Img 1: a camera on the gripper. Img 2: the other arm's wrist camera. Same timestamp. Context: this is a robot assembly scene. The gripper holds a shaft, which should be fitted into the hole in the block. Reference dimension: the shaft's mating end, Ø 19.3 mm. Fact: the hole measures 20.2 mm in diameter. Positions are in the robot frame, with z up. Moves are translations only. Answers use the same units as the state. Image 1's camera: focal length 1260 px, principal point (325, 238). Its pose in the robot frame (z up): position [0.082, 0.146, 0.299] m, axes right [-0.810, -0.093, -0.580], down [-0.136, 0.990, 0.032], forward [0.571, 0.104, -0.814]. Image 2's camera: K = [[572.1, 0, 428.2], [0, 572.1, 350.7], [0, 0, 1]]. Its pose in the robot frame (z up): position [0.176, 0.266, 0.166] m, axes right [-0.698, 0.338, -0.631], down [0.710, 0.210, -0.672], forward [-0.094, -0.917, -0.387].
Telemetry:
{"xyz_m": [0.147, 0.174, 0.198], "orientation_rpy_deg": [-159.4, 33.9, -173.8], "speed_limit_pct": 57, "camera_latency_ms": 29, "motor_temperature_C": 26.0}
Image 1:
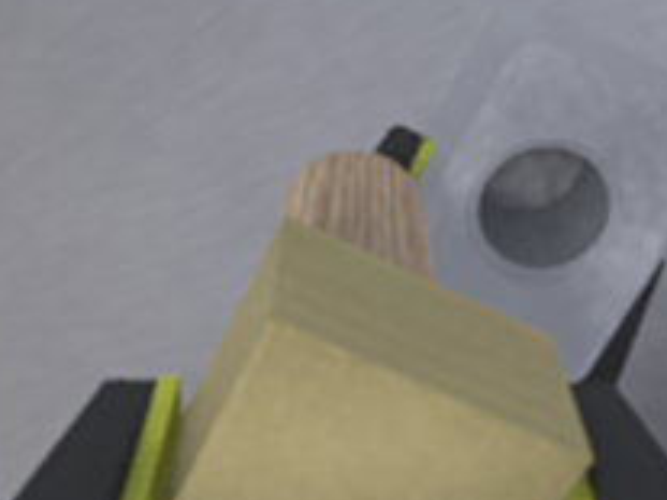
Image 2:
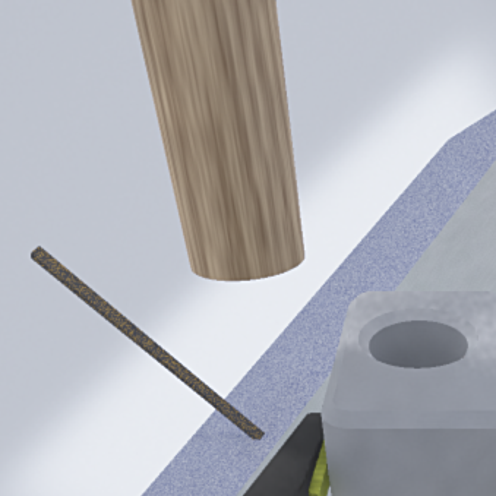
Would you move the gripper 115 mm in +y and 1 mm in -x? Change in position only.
[-0.001, 0.115, 0.000]
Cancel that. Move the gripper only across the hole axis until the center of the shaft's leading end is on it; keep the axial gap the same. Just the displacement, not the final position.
[-0.023, 0.004, -0.018]
